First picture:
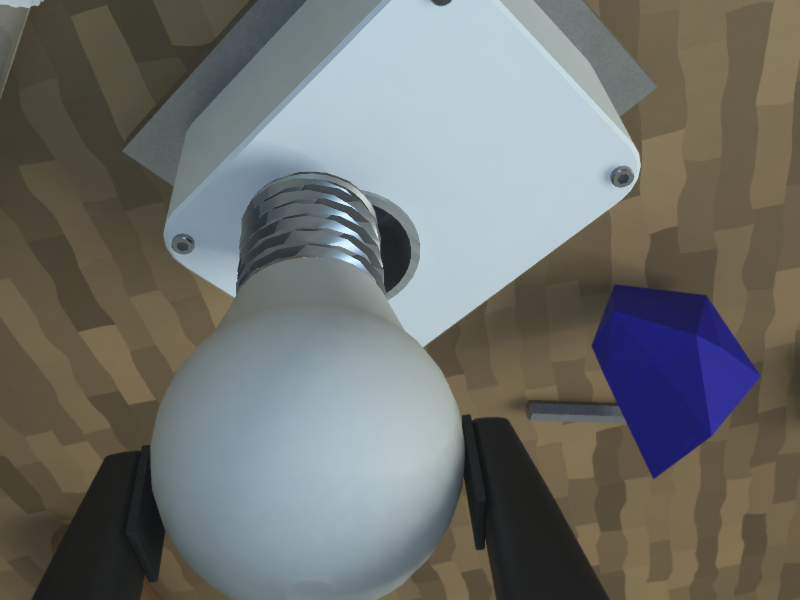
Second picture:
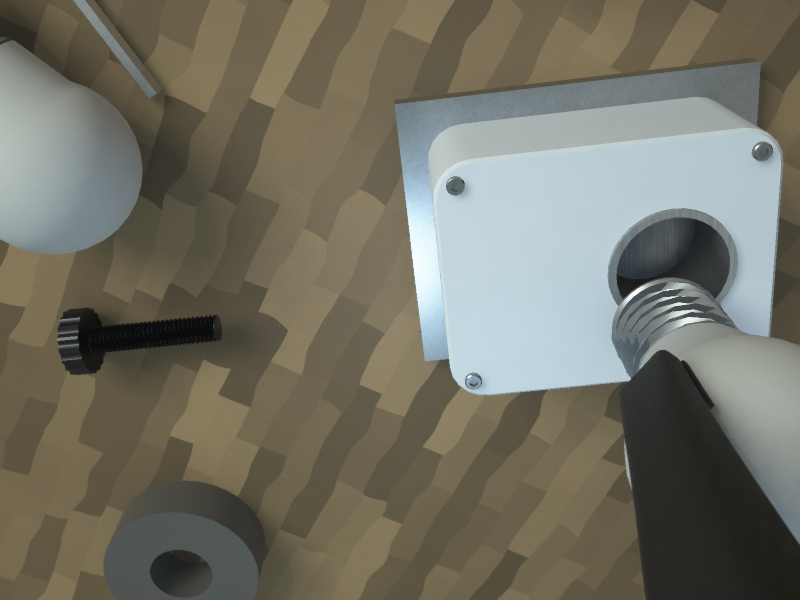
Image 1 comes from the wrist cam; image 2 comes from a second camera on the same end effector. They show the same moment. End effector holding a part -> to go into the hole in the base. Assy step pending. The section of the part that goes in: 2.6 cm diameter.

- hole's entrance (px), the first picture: (344, 255)
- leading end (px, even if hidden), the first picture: (311, 225)
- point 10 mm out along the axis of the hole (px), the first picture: (346, 287)
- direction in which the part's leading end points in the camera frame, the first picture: [-0.08, -0.66, 0.75]
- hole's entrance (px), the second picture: (673, 270)
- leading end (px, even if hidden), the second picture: (663, 323)
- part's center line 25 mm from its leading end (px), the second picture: (697, 375)
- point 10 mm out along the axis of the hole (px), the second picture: (686, 287)
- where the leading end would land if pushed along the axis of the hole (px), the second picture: (658, 316)
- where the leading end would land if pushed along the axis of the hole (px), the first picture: (311, 213)
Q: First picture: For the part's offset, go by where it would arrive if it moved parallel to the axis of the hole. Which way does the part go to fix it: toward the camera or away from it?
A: Away from the camera, 10.4 mm.
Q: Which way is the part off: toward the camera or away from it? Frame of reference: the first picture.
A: Toward the camera, 10.4 mm.
